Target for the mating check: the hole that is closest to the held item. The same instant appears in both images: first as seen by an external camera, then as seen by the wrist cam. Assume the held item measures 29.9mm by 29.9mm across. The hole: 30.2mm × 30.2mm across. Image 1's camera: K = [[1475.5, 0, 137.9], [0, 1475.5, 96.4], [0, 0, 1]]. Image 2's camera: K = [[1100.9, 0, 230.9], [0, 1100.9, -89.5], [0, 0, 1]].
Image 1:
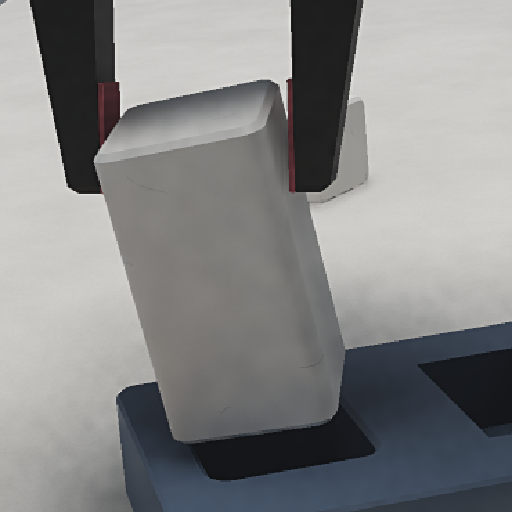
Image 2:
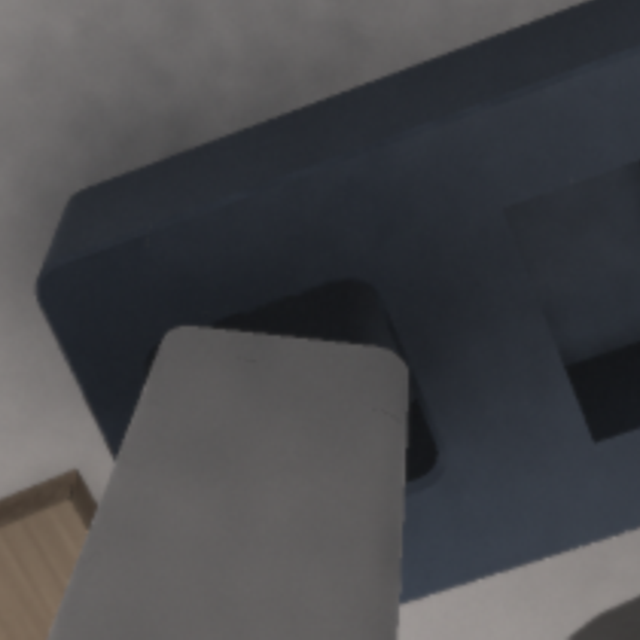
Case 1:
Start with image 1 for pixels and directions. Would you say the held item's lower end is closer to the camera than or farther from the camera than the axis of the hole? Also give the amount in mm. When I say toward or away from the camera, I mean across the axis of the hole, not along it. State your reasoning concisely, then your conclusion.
Image 1: tip at x=262, y=396, hole at x=274, y=429
Image 2: tip at x=283, y=435, hole at x=296, y=415
Let g be the gap along the axis, d the offset away from image 1's camera, and s the offset to the right in image 1
s ≈ -1.5 mm
In image 1 it looks 6.0 mm out along the axis: 0.9 g + 0.43 d = 6.0
In image 2 it looks 2.2 mm out along the axis: 0.59 g - 0.8 d - 0.08 s = 2.2
Solving: g = 5.8 mm, d = 1.7 mm
Answer: Farther, 1.7 mm

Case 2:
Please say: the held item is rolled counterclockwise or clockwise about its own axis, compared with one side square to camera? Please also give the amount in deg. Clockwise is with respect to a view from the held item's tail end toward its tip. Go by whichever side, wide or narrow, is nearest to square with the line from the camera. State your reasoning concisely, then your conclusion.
Across its tip, its midline runs from x=190, y=407 to x=336, y=385
Square to the camera, that would run from x=190, y=415 to x=335, y=377
So it's rolled about 13° clockwise
Answer: Clockwise, 13 deg

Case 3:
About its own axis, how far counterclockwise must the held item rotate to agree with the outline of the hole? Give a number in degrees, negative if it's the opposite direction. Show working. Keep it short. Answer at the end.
Across its tip, its midline runs from x=190, y=407 to x=336, y=385
Matched to the hole, that would run from x=191, y=420 to x=333, y=373
So it's rolled about 22° clockwise
Answer: 22

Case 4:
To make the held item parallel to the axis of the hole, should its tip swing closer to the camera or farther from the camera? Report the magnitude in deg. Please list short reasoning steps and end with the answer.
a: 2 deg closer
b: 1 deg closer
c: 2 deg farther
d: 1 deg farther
If it were straight, the held item would be seen about 66° from end-on
It's seen about 64° from end-on
Its tail end leans 66 - 64 = 2° closer to the camera, so its tip points farther from the camera
Answer: a

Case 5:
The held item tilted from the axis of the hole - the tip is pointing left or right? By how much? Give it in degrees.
Right, 9 deg

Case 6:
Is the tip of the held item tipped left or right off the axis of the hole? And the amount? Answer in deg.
Right, 9 deg
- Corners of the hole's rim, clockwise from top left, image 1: x=176, y=410, x=328, y=384, x=381, y=450, x=212, y=481
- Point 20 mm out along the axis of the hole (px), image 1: x=265, y=326
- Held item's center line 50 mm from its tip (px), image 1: x=194, y=141
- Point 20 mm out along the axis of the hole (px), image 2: x=301, y=532
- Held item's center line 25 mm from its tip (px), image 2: x=249, y=610
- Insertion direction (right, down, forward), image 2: [0.03, -0.20, 0.98]
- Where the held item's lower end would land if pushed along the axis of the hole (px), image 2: x=282, y=404
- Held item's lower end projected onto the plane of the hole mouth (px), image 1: x=265, y=426

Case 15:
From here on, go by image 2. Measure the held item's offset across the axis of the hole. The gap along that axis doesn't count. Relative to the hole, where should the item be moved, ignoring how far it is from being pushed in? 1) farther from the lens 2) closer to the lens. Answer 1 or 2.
1

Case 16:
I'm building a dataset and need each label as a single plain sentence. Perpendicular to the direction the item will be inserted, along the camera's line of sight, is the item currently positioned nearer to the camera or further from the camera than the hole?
It is positioned nearer to the camera.

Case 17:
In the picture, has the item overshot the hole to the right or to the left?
It has overshot to the left.

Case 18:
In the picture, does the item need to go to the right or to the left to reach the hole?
It needs to go to the right.
